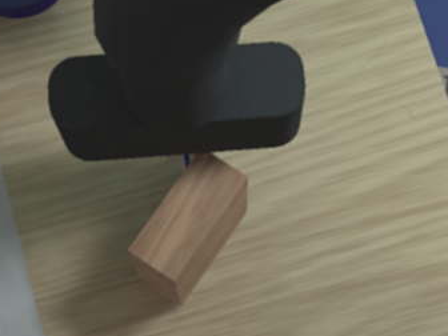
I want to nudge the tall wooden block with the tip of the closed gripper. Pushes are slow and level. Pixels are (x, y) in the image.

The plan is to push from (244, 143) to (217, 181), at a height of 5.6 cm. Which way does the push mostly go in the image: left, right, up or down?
down

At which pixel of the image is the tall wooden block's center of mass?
(191, 230)

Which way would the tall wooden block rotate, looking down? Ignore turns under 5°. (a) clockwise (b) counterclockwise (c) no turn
c
